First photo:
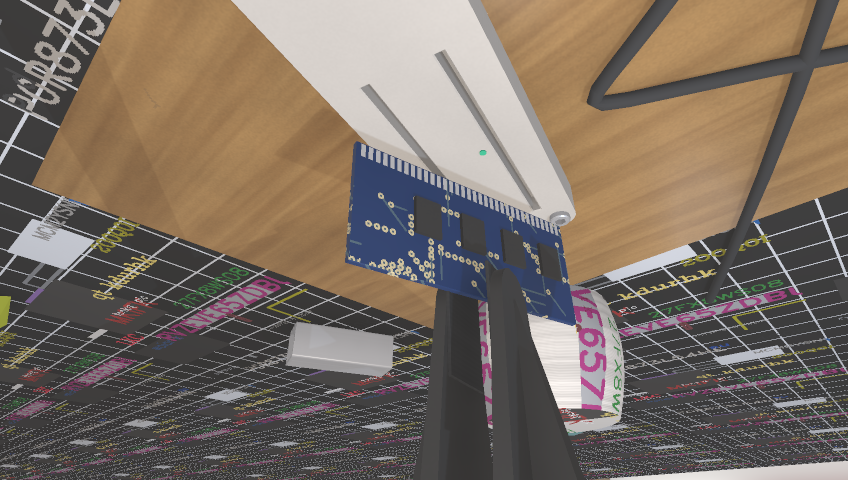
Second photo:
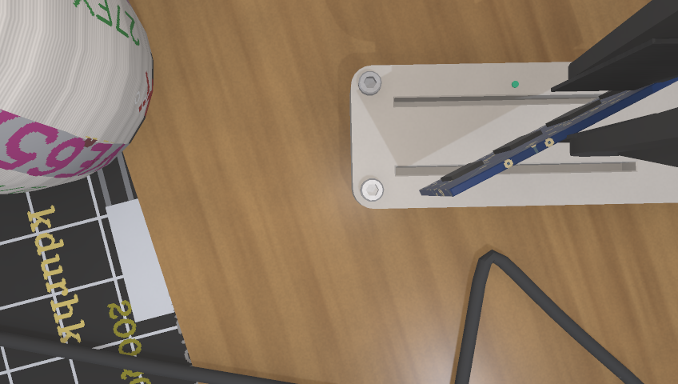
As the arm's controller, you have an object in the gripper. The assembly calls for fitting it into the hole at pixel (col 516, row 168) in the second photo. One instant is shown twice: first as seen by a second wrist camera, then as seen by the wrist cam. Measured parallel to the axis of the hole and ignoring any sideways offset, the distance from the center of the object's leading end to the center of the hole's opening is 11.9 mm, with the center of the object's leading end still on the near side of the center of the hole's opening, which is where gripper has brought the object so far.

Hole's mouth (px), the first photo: (497, 147)
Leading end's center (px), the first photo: (469, 190)
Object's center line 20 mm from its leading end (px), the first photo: (474, 255)
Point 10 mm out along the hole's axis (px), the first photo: (500, 175)
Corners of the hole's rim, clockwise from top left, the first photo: (435, 57), (445, 52), (540, 208), (533, 210)
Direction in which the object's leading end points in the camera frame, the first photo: [-0.01, -0.87, 0.49]
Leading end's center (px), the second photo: (538, 131)
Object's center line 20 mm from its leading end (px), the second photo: (583, 117)
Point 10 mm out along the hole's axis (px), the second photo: (533, 166)
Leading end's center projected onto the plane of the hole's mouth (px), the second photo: (517, 137)
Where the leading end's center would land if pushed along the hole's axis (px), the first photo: (467, 156)
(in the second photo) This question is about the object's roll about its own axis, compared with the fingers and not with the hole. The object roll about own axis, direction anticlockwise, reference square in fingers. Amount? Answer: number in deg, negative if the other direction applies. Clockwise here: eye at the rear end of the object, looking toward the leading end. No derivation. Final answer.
26
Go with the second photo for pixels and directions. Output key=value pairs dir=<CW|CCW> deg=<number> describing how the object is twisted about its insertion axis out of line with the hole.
dir=CCW deg=26
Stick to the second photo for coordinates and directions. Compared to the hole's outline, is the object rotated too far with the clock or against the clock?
against
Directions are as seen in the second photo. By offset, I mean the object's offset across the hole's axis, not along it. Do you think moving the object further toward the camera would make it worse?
No
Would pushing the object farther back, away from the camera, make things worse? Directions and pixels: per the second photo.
Yes
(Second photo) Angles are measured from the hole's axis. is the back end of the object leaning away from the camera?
no
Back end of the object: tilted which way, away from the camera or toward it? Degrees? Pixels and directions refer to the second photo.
Toward the camera, 2°
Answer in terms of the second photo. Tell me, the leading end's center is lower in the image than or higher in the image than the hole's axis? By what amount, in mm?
Higher, 8.7 mm
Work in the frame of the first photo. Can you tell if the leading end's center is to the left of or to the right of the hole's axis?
Left
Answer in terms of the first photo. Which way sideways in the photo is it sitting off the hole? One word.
left
